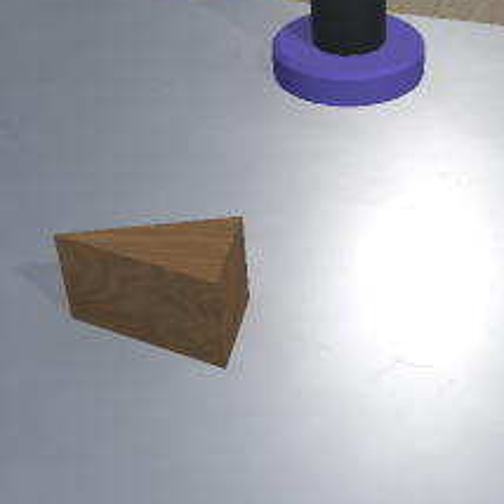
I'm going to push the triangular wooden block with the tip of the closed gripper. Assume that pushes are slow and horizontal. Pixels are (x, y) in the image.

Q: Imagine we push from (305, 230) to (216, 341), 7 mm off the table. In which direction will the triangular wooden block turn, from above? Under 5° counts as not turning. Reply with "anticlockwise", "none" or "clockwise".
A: clockwise

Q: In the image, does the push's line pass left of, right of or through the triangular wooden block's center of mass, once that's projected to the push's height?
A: Right of it

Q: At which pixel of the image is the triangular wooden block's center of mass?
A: (176, 286)
